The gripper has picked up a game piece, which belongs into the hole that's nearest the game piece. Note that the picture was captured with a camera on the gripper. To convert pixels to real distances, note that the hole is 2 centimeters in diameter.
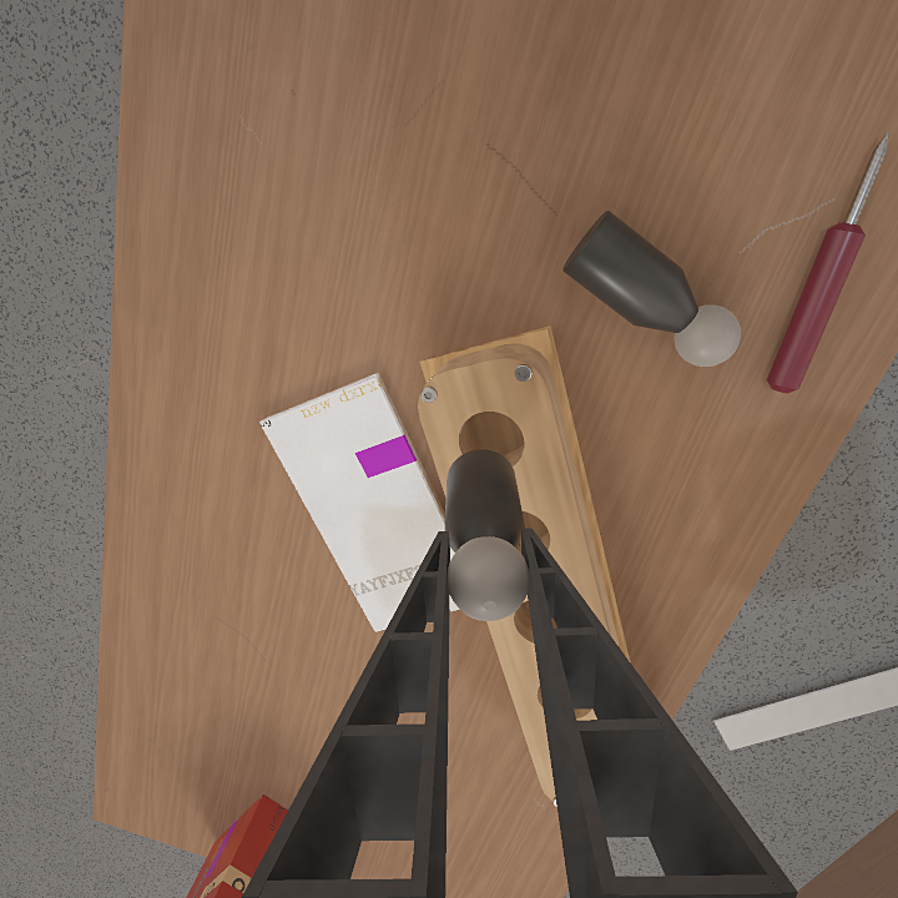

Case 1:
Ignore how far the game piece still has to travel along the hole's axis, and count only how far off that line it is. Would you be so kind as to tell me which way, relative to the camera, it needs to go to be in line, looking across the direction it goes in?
Toward the camera
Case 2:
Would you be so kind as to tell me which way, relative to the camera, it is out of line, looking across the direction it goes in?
Away from the camera
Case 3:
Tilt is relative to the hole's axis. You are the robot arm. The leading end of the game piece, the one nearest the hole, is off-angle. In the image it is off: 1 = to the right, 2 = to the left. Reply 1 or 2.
2
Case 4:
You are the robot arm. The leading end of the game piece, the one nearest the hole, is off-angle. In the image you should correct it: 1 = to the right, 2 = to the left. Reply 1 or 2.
1
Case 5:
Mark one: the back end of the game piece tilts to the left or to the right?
right
